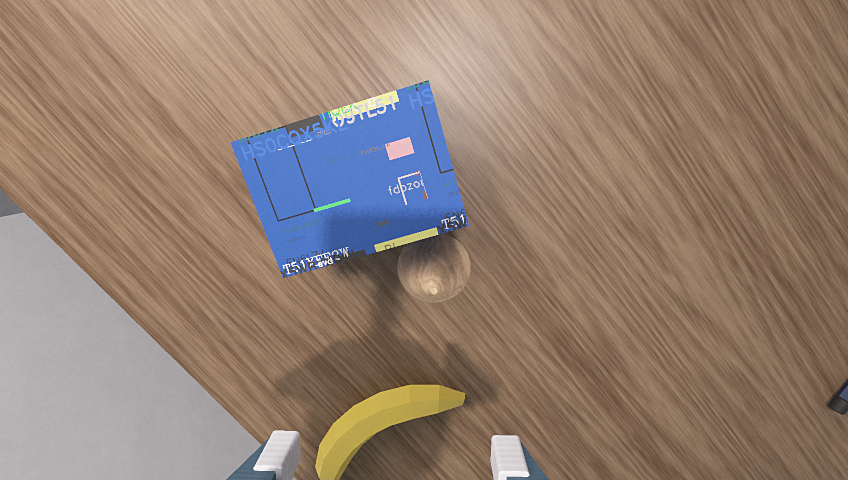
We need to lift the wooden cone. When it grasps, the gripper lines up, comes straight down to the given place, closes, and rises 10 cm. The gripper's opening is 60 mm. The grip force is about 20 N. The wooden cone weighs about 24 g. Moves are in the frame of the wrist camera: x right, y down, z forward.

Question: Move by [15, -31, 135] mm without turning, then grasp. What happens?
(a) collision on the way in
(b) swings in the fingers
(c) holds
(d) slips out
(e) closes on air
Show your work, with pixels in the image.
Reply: Open fingertips: [385, 293] and [482, 294]
Their height above the table: 52 mm
Way in: clear.
Between the pads: nothing. They close 4 mm short of it.
Answer: e
